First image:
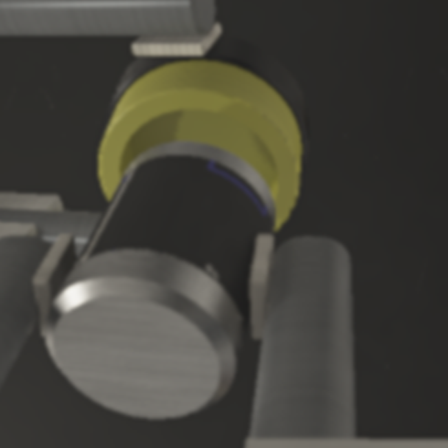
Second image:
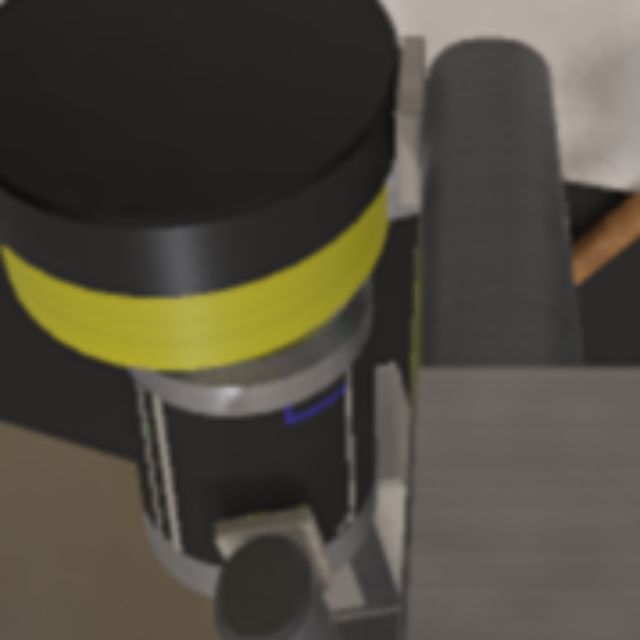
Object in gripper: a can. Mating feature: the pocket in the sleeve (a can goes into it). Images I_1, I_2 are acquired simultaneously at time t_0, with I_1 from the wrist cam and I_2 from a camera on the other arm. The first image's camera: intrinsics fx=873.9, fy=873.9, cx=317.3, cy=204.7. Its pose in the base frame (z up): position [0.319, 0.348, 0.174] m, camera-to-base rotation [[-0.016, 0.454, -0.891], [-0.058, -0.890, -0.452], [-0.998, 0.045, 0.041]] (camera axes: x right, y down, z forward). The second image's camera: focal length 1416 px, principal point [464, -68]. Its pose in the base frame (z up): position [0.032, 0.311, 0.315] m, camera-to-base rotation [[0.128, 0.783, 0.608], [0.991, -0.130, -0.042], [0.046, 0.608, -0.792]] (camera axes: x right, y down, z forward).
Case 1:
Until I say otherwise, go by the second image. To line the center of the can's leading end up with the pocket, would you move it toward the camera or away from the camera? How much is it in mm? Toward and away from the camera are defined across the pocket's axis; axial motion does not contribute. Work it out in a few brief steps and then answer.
The second image: leading end at [242, 276], pocket at [200, 213]
The first image: leading end at [200, 203], pocket at [199, 178]
Let g be the gap along the axis, d the offset away from the second image's camera, and s the offset to the right in the second image
s ≈ 3.9 mm
In the second image it looks 8.3 mm out along the axis: 0.68 g - 0.74 d + 0.01 s = 8.3
In the first image it looks 1.3 mm across the axis (right is positive): 0.99 d - 0.14 s = 1.3
Solving: g = 14.2 mm, d = 1.9 mm
Final answer: Toward, 1.9 mm

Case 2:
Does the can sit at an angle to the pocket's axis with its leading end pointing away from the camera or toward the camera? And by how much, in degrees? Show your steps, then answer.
Leading end at [242, 276]
30 mm back along its center line: [257, 444]
If it were straight, that would be at [258, 423]
The difference has a component of 21.7 px toward the camera
At about 6.55 px/mm, that's 21.7 / 6.55 = 3.3 mm
Its rear end leans asin(3.3 / 30) = 6° that way, so its leading end points away from the camera
Final answer: Away, 6 degrees

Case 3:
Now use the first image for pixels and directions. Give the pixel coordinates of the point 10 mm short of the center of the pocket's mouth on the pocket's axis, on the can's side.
[192, 205]

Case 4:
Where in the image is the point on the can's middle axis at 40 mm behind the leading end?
[141, 348]

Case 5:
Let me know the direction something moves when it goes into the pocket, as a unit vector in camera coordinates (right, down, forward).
[0.02, -0.58, 0.81]

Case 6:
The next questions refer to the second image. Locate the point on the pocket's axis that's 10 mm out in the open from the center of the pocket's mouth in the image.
[208, 271]

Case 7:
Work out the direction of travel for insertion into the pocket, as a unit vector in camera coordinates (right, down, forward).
[0.02, -0.80, -0.60]

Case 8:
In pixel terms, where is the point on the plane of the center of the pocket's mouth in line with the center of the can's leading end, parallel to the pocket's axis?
[234, 196]

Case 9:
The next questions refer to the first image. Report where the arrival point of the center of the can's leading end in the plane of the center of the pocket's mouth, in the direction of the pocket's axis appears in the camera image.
[209, 163]
